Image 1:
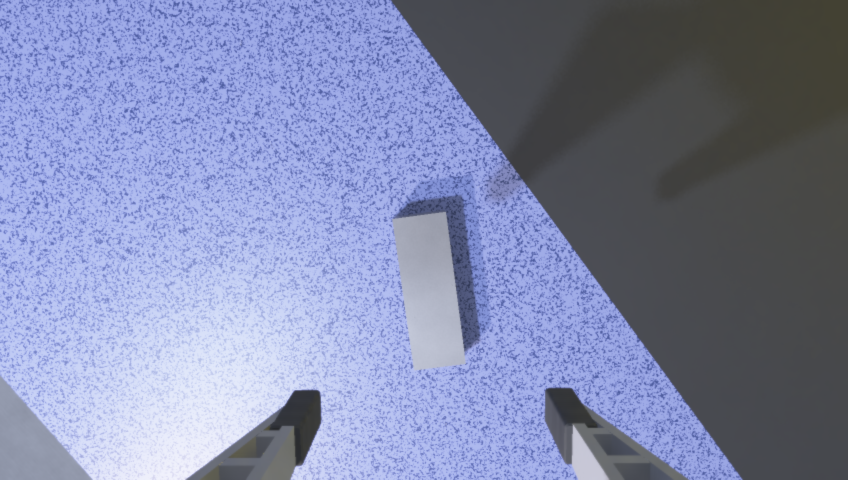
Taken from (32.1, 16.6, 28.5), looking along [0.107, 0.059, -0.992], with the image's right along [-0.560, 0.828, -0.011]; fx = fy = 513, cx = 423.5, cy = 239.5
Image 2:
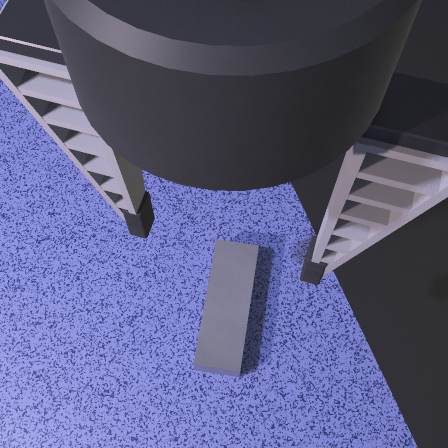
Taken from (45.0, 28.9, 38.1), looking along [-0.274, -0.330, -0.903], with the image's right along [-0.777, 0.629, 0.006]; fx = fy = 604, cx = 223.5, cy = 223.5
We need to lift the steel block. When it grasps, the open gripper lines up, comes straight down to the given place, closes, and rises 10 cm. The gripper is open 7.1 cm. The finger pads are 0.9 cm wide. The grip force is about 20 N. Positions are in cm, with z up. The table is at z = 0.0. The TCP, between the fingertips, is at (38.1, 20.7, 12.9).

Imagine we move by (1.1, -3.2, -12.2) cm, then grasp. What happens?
A finger hits the steel block on the way in.

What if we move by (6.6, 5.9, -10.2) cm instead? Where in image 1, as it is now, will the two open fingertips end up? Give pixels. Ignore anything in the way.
(387, 478) and (519, 477)

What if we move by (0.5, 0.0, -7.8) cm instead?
(350, 341) and (501, 340)

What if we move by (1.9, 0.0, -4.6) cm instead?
(319, 394) and (492, 392)

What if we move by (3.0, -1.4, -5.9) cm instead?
(285, 383) and (447, 382)

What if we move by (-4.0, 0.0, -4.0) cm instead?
(398, 279) and (582, 277)

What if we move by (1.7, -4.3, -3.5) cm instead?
(225, 340) and (408, 339)

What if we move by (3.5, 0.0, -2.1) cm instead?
(282, 456) and (476, 455)
